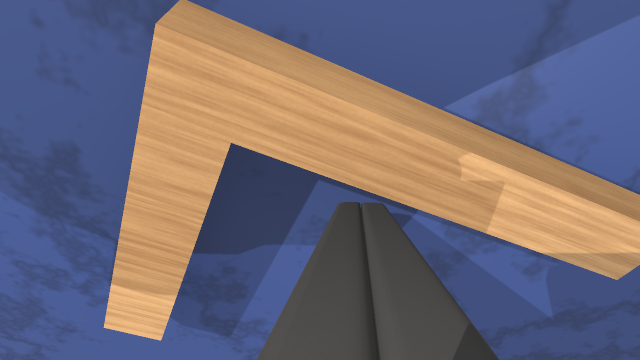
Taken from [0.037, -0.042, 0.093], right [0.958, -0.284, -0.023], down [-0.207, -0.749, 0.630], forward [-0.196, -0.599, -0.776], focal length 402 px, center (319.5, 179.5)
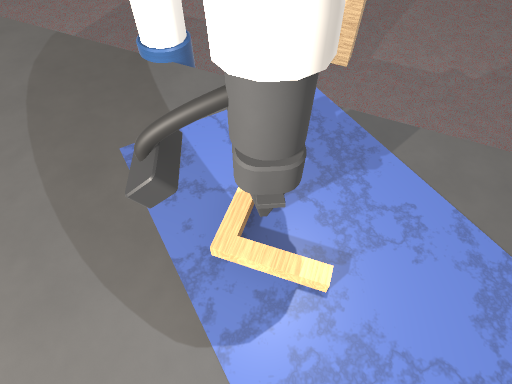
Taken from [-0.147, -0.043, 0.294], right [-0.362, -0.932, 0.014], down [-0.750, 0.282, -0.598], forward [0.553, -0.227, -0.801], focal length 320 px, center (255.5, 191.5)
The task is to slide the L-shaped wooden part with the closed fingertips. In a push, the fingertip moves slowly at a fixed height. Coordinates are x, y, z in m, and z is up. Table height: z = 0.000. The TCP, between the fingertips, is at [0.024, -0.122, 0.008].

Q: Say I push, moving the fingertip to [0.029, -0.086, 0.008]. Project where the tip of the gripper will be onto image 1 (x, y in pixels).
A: [347, 99]

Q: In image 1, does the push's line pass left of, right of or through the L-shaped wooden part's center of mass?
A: Right of it

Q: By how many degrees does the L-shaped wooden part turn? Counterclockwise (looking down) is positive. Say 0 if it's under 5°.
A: 17
